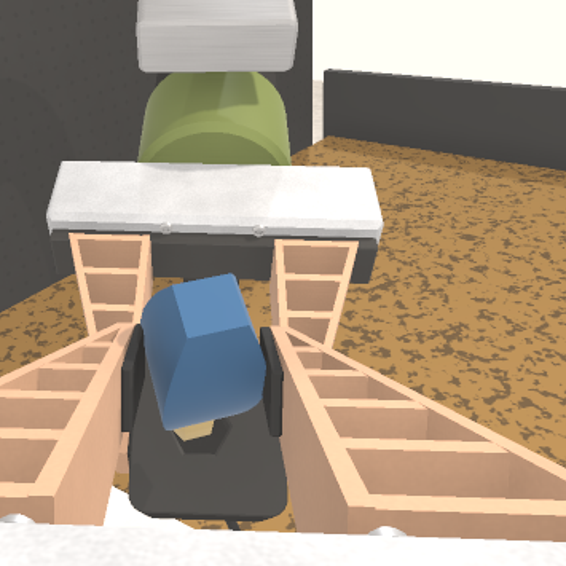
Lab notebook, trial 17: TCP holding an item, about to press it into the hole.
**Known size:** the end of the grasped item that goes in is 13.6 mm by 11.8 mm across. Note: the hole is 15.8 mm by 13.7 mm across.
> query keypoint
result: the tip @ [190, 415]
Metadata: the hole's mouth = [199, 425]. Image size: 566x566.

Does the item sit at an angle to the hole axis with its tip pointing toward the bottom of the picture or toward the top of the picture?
Down
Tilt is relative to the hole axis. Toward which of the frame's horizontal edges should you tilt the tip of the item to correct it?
Toward the top edge
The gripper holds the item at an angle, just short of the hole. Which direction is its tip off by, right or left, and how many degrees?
Left, 4 degrees
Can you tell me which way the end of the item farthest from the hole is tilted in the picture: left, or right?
Right
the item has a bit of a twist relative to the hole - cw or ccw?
ccw
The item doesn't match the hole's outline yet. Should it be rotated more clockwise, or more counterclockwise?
It should be rotated more clockwise.
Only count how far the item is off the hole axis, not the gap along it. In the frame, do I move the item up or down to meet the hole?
down
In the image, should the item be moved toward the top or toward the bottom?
Bottom
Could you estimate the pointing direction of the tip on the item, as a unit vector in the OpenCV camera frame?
[-0.05, 0.62, 0.78]
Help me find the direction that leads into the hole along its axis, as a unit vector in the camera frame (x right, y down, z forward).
[0.03, 0.46, 0.89]
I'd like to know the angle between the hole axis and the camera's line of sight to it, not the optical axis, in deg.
8
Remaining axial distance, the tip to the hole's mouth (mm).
Can't tell exactly from nearly end-on: about 0 to 16 mm. A side view would help.
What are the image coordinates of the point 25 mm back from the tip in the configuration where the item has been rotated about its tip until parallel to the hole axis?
[189, 395]
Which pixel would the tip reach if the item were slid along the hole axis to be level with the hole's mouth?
[191, 422]
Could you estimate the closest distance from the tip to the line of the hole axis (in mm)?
2.4
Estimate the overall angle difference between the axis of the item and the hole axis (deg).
12
